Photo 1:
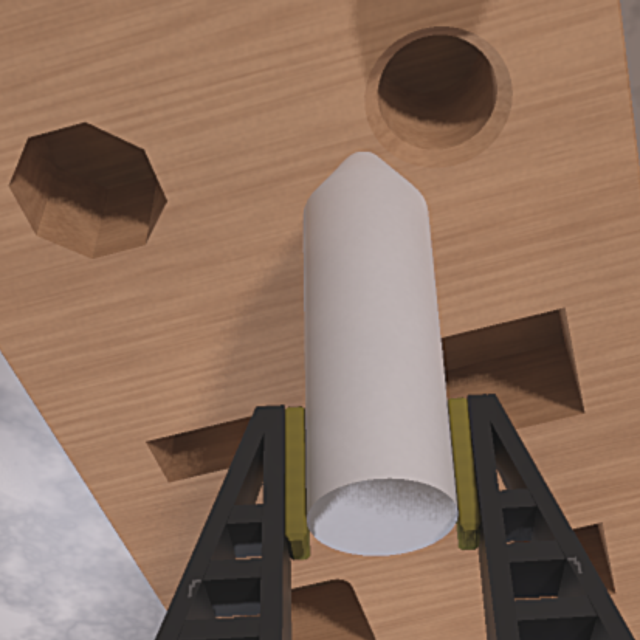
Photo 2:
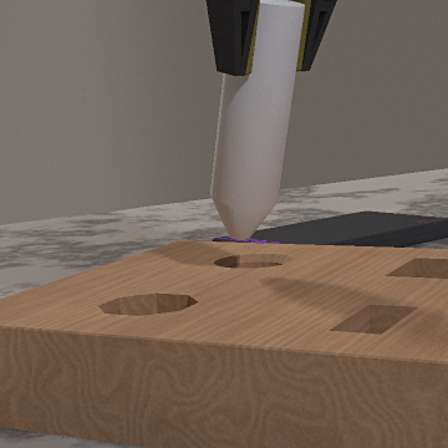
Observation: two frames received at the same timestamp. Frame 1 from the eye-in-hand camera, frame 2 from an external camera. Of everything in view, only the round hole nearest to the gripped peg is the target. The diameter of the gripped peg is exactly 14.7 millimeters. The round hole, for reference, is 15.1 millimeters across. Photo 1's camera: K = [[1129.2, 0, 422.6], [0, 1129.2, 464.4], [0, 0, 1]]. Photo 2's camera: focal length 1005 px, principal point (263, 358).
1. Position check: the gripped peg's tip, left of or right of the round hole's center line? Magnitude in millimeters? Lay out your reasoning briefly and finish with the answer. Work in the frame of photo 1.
Tip at (363, 166), round hole at (438, 100)
Gap along the axis ≈ 7.5 mm
Pushed straight in, it lands at (360, 137)
Its miss has a component of 82.7 px left
Scale that way ≈ 7.98 px/mm
Offset = 82.7 / 7.98 = 10.4 mm
Answer: Left, 10.4 mm

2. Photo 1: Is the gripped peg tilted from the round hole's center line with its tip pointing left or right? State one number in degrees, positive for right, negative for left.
2

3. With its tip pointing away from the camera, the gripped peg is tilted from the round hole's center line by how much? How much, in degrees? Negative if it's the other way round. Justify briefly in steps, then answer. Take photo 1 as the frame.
If it were straight, the gripped peg would be seen about 28° from end-on
It's seen about 42° from end-on
Its back end leans 42 - 28 = 14° away from the camera, so its tip points towards the camera
Answer: -14

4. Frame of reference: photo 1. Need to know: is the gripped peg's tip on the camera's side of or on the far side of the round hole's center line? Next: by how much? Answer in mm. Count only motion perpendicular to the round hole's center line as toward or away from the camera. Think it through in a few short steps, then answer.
Photo 1: tip at (363, 166), round hole at (438, 100)
Photo 2: tip at (239, 236), round hole at (253, 260)
Let g be the gap along the axis, d the offset away from photo 1's camera, and s the offset to the right in photo 1
s ≈ -10.4 mm
In photo 1 it looks 5.6 mm out along the axis: 0.44 g + 0.9 d + 0.07 s = 5.6
In photo 2 it looks 5.5 mm out along the axis: 0.98 g - 0.1 d + 0.15 s = 5.5
Solving: g = 7.5 mm, d = 3.3 mm
Answer: Far side, 3.3 mm
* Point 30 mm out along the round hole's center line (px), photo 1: (464, 228)
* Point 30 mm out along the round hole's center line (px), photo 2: (246, 129)
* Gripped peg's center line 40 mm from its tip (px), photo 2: (262, 50)
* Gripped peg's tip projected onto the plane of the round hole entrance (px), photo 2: (240, 269)

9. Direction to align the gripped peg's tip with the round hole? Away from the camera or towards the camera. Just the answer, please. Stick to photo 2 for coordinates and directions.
Away
